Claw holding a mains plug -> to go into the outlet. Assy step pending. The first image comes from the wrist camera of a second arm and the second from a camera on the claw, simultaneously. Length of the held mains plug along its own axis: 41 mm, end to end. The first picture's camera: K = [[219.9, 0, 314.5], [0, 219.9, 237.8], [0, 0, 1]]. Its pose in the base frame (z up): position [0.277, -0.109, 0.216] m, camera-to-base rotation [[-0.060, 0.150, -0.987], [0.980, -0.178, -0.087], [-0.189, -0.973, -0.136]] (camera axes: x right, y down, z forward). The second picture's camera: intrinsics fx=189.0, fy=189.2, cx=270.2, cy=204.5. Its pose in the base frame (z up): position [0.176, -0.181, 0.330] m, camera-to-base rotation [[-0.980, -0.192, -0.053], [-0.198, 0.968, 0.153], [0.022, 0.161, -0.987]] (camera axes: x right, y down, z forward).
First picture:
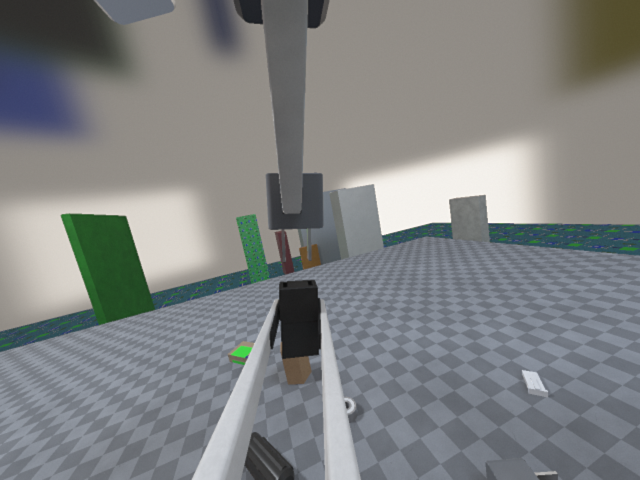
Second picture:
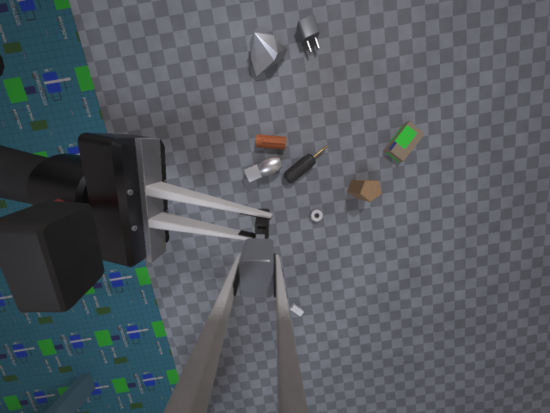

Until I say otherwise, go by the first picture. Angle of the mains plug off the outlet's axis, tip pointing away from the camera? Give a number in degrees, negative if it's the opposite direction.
0

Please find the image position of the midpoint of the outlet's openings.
[297, 283]

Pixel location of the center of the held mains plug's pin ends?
[297, 260]

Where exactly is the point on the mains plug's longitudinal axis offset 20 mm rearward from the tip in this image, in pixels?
[295, 220]

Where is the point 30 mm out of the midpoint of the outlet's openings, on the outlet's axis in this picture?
[295, 225]

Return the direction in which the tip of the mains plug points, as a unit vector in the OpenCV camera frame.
[0.02, 0.99, 0.15]

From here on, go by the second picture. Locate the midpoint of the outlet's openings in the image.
[261, 234]

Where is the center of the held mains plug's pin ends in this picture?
[260, 242]

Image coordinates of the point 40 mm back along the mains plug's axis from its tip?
[256, 278]

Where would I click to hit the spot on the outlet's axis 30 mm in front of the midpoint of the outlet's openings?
[259, 255]

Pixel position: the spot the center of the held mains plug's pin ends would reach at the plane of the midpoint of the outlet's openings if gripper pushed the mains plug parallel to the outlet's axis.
[261, 234]

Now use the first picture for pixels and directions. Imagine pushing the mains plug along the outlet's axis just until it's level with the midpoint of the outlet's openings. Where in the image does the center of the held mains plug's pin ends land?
[297, 283]
